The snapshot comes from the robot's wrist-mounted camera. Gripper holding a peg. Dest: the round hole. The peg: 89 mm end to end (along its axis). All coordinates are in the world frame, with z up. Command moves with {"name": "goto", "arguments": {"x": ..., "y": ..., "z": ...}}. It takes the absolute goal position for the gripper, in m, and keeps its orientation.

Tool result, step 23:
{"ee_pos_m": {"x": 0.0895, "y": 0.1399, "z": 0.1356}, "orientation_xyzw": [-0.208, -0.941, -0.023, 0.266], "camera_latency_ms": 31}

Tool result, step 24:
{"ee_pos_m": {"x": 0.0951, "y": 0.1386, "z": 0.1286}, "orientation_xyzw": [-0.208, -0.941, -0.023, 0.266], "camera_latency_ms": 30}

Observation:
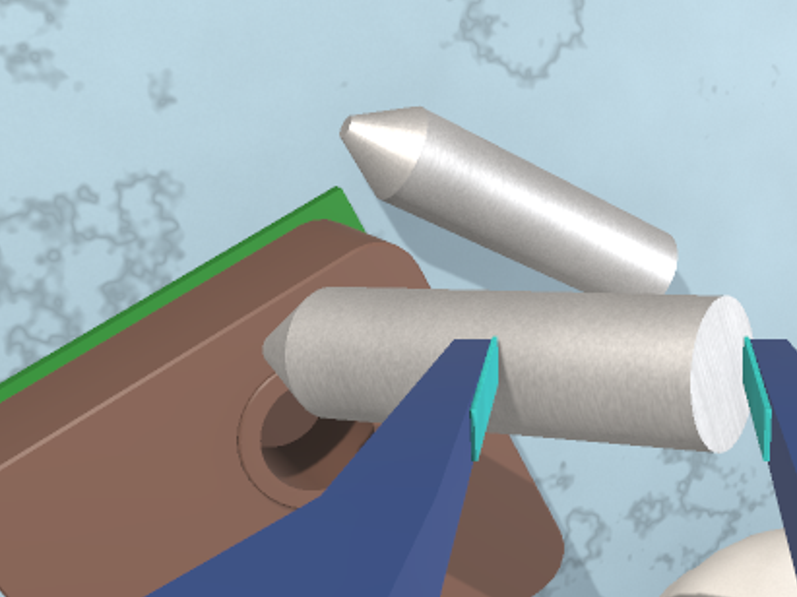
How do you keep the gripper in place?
{"name": "goto", "arguments": {"x": 0.0951, "y": 0.1386, "z": 0.1286}}
